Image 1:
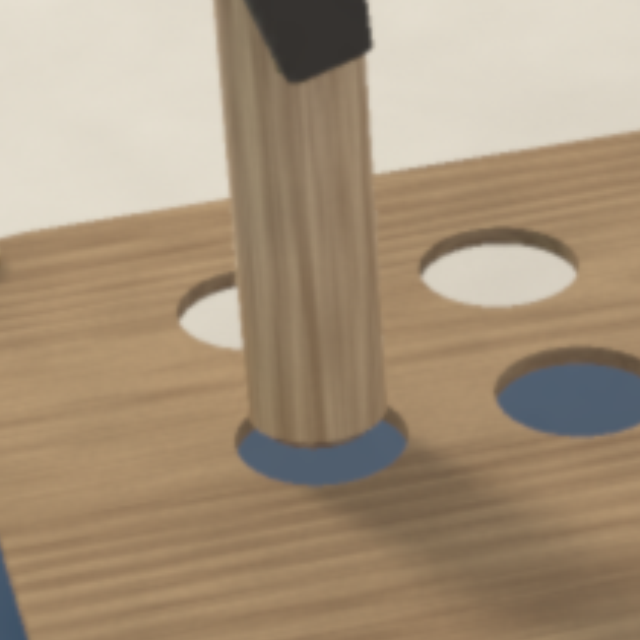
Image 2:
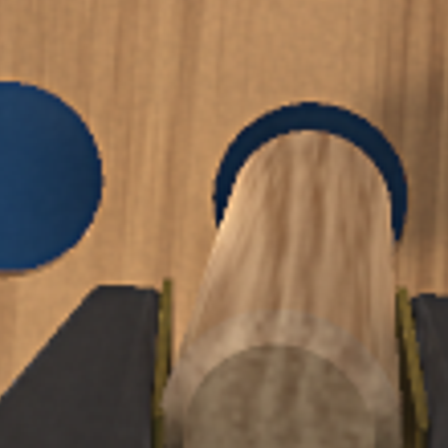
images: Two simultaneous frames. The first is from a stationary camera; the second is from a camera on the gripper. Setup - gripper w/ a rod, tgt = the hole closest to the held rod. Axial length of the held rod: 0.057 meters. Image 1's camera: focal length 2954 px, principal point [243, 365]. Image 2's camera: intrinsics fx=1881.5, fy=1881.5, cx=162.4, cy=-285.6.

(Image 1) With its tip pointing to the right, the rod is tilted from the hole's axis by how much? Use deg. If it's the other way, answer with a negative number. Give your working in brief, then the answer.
Tip at [318, 422]
30 mm back along its center line: [297, 137]
If it were straight, that would be at [303, 146]
The difference has a component of 5.1 px to the left
At about 10.87 px/mm, that's 5.1 / 10.87 = 0.5 mm
Its rear end leans asin(0.5 / 30) = 1° that way, so its tip points to the right
So: +1
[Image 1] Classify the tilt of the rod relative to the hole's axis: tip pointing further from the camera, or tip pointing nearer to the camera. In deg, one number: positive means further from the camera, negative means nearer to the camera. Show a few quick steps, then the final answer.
Tip at [318, 422]
30 mm back along its center line: [297, 137]
If it were straight, that would be at [303, 146]
The difference has a component of 10.1 px further from the camera
At about 4.95 px/mm, that's 10.1 / 4.95 = 2.0 mm
Its rear end leans asin(2.0 / 30) = 4° that way, so its tip points nearer to the camera
So: -4
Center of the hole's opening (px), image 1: [321, 437]
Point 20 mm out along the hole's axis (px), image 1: [311, 258]
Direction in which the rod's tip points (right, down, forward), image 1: [0.08, 0.89, 0.46]
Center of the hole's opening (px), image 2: [311, 201]
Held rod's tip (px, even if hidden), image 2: [310, 207]
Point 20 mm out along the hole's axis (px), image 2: [321, 261]
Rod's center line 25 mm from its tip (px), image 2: [300, 285]
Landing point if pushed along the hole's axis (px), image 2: [310, 203]
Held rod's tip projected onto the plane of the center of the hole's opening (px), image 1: [319, 437]
